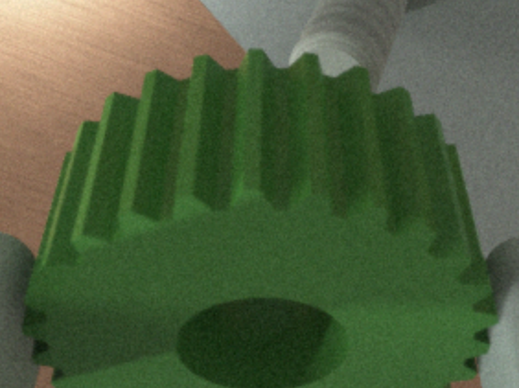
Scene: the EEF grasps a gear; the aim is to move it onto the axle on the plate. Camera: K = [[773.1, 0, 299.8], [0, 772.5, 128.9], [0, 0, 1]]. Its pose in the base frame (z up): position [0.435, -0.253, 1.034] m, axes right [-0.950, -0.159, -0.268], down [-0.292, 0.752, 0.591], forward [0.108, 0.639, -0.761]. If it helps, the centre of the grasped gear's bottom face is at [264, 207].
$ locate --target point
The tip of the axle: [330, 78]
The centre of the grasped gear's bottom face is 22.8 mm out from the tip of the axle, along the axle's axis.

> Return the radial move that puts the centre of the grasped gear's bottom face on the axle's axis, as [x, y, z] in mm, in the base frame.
[-1.0, -0.6, 0.0]
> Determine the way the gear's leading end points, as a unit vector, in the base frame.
[0.30, -0.04, -0.95]
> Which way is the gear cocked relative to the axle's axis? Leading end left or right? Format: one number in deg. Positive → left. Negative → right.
18
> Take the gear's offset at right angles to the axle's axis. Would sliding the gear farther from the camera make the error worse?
Yes
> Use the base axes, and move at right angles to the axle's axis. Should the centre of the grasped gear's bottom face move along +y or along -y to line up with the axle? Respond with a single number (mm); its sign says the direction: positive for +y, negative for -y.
-0.6
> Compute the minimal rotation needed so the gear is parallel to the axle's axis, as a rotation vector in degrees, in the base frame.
[3, 17, 0]
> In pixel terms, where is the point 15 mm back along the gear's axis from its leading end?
[262, 344]
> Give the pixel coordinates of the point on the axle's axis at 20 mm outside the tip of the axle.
[283, 187]
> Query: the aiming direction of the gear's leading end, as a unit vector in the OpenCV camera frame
[-0.02, -0.68, 0.73]
